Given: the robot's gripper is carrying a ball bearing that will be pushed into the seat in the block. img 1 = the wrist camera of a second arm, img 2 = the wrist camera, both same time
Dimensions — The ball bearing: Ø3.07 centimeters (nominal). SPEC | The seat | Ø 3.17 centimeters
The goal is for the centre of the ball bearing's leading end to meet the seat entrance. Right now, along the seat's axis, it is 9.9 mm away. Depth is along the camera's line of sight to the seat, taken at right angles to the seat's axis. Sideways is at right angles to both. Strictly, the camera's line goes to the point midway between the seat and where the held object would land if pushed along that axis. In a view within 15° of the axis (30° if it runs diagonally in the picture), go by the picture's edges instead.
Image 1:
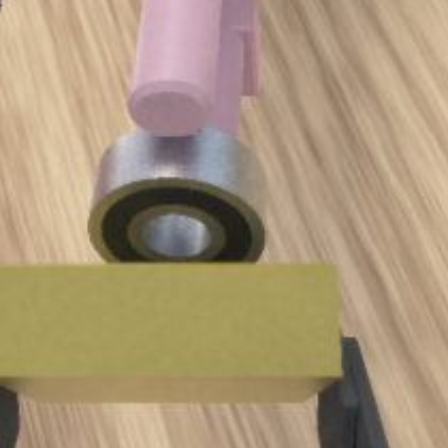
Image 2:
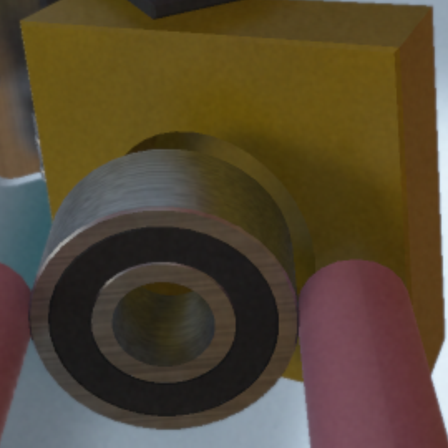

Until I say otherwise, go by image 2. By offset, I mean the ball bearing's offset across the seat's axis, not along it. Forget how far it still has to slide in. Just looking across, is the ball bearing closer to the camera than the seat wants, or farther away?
closer
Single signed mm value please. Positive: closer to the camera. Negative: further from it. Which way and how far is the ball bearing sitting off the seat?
3
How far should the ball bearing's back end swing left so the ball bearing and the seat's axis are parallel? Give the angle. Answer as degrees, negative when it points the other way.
21
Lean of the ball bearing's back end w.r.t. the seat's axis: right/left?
right
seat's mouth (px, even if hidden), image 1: (196, 293)
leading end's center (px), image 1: (176, 236)
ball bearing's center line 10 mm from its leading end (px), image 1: (180, 191)
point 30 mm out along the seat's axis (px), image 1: (196, 124)
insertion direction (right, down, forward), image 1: [0.00, 0.94, -0.33]
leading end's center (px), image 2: (170, 256)
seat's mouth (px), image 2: (205, 238)
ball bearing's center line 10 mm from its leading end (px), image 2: (165, 310)
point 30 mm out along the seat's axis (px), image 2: (80, 383)
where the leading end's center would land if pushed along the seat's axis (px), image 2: (206, 217)
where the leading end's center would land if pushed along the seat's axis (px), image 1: (176, 294)
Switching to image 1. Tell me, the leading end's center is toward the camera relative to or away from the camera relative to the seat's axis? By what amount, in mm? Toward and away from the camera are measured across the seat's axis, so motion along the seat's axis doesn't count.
away, 1 mm
